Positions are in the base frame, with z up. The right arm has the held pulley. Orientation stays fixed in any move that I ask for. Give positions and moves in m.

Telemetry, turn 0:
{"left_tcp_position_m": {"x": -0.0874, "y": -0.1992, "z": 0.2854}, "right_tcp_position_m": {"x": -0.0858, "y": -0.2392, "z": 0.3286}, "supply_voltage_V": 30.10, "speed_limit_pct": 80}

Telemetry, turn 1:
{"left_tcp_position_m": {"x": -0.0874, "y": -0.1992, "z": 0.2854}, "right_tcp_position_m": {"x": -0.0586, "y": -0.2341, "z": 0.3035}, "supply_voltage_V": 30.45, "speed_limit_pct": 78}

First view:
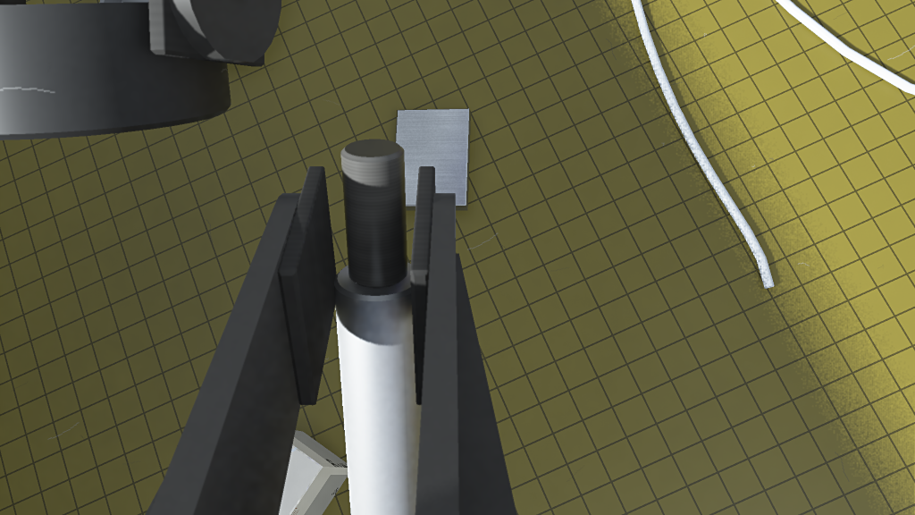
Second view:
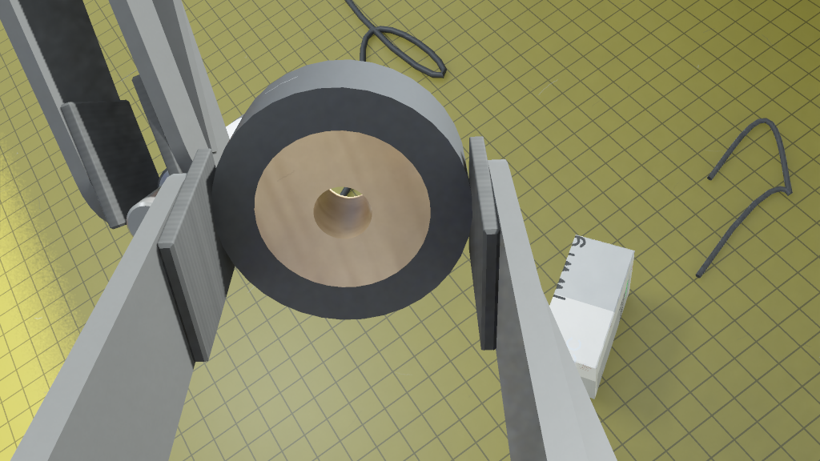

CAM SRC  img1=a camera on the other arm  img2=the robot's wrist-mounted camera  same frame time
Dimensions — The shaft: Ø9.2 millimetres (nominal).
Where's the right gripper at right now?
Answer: {"x": -0.0586, "y": -0.2341, "z": 0.3035}

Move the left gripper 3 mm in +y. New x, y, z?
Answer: {"x": -0.0874, "y": -0.1962, "z": 0.2854}
